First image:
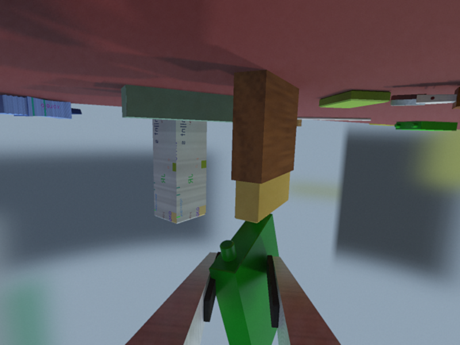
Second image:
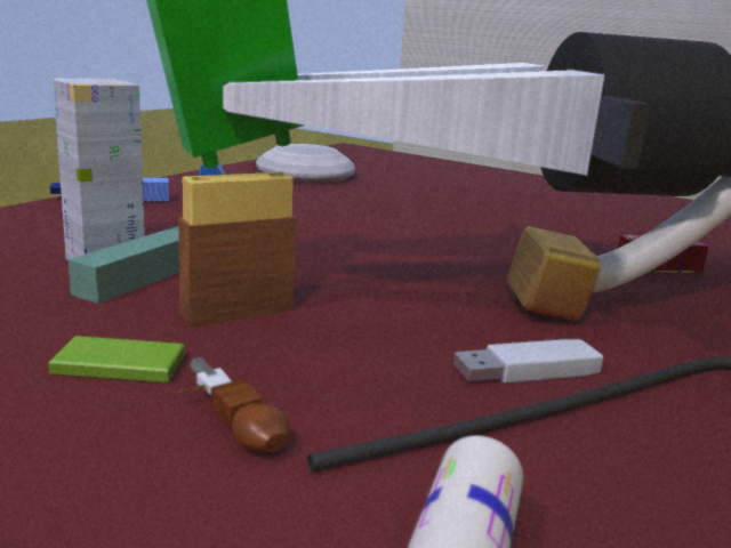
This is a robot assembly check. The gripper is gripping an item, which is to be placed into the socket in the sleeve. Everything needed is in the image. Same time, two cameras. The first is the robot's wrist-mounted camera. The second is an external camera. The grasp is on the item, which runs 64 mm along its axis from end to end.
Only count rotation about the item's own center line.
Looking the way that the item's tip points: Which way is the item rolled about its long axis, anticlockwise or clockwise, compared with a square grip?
anticlockwise

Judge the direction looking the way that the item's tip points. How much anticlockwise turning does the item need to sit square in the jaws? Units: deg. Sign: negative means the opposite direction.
-22

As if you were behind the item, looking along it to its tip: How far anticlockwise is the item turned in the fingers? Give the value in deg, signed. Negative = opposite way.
+22

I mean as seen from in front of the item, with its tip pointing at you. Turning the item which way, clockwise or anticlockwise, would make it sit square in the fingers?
anticlockwise
